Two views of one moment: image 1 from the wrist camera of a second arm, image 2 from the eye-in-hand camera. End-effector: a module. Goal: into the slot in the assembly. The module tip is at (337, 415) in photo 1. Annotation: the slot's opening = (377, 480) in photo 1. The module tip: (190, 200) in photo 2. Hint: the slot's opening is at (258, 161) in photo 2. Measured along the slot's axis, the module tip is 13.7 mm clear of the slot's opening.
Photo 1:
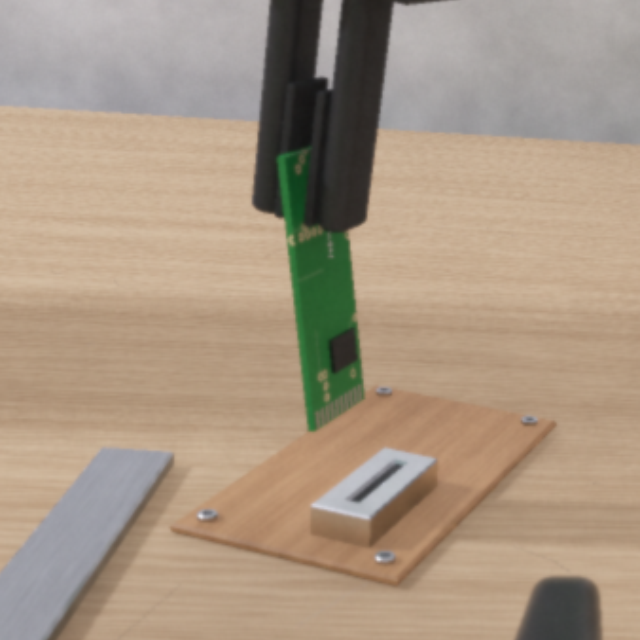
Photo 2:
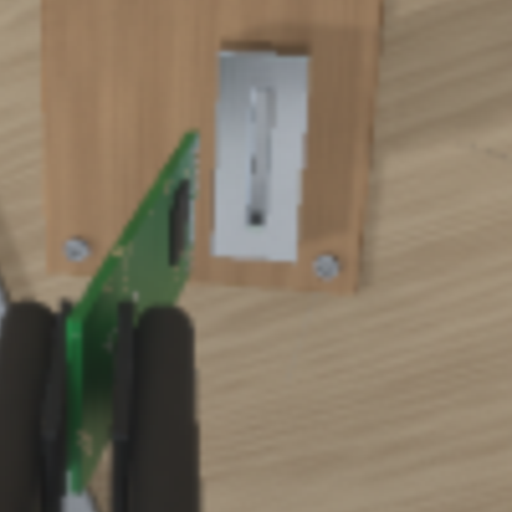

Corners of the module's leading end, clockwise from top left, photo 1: (308, 432), (358, 398), (365, 399), (314, 432)
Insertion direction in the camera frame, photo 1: [-0.08, 0.93, 0.37]
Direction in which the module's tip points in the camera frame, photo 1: [0.04, 0.94, 0.33]
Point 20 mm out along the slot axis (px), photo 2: (252, 215)
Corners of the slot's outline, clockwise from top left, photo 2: (255, 91), (269, 92), (262, 228), (248, 227)
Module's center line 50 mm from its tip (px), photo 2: (91, 381)
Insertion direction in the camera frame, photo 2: [0.12, -0.51, 0.85]
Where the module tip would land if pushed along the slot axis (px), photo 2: (198, 165)
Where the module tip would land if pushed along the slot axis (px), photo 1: (336, 473)
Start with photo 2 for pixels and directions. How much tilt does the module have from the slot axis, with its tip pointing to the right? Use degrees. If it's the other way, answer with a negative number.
7
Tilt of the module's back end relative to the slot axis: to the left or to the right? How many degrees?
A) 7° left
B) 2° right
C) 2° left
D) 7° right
A
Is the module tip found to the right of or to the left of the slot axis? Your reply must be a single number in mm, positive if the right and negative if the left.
-9
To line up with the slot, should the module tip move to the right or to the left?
Right
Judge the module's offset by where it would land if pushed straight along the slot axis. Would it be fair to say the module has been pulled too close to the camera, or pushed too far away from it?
pushed
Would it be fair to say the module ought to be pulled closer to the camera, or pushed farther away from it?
pulled
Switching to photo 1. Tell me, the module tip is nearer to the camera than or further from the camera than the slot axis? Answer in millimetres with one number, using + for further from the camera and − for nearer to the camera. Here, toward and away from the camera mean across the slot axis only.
3
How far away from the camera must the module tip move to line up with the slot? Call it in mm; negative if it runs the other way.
-3
